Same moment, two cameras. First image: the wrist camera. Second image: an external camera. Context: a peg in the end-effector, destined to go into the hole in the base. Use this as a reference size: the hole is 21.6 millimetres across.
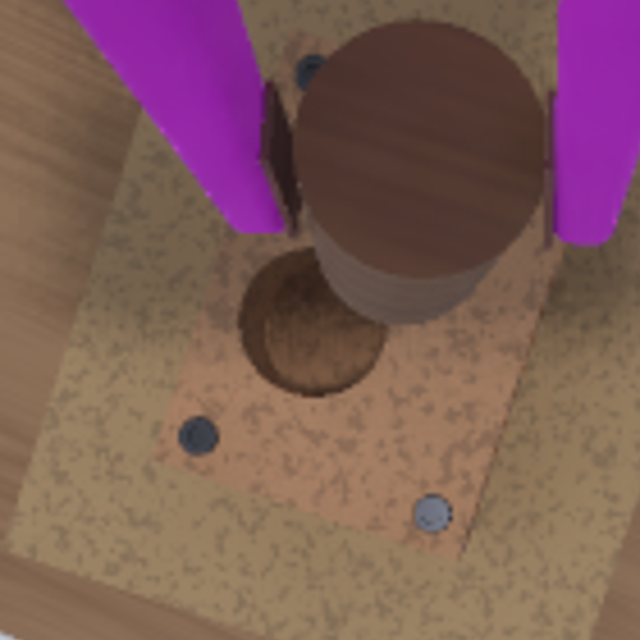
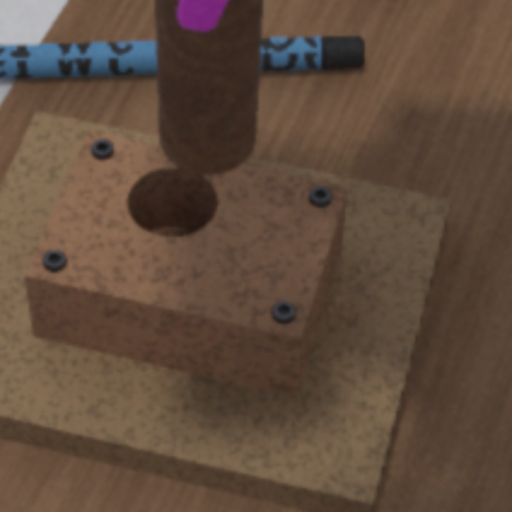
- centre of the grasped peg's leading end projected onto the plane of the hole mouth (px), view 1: (428, 269)
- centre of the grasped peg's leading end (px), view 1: (402, 239)
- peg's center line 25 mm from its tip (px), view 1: (408, 213)
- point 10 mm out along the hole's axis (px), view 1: (302, 318)
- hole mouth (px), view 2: (172, 201)
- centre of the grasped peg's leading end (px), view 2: (207, 135)
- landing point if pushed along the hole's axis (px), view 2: (208, 255)

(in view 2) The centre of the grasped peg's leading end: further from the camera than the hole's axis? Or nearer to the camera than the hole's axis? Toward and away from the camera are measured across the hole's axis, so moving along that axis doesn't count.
nearer

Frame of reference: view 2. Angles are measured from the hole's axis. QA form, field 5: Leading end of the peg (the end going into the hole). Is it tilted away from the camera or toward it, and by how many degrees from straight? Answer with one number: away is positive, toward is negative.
6°

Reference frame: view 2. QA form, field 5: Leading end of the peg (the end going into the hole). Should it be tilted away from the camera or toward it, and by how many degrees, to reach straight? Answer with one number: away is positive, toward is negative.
-6°
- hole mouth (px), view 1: (313, 322)
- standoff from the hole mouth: 4.11 cm
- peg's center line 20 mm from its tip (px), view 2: (208, 76)
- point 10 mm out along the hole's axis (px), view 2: (171, 173)

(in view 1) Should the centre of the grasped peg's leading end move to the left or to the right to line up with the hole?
left

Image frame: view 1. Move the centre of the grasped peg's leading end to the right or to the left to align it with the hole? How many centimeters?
left, 1.66 cm

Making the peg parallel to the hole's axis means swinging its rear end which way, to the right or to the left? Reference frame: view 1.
left
